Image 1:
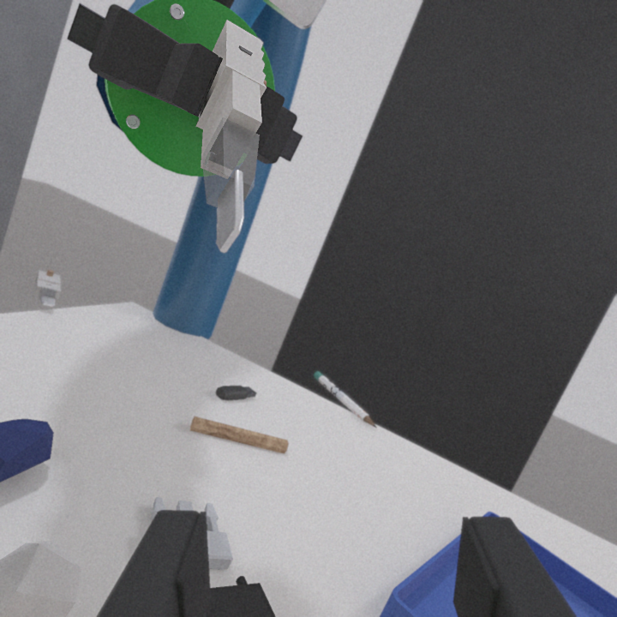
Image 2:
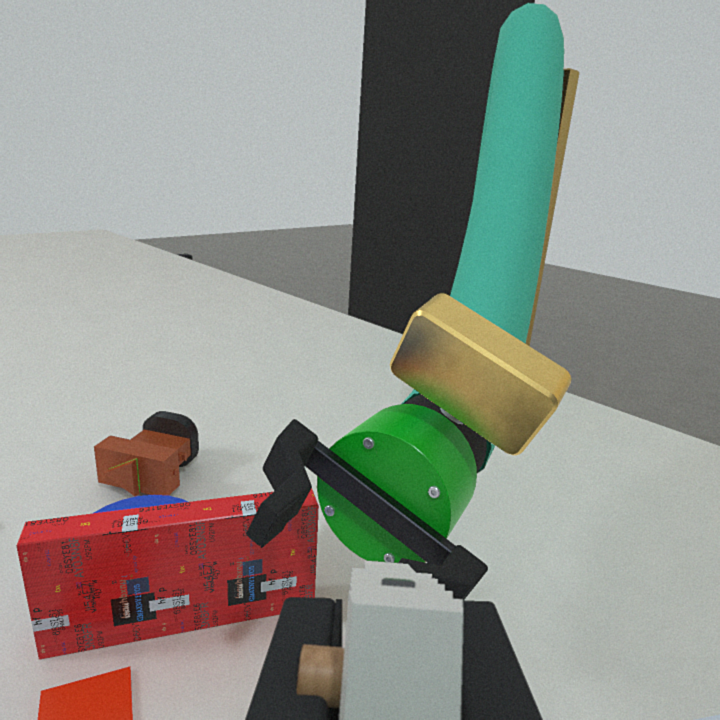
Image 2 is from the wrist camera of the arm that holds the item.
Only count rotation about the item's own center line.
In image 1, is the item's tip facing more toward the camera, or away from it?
Toward
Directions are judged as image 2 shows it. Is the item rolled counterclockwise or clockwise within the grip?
Clockwise
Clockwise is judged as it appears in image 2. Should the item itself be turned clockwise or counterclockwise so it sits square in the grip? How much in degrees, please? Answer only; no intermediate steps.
3° counterclockwise
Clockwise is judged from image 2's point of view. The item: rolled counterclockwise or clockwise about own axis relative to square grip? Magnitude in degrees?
3° clockwise
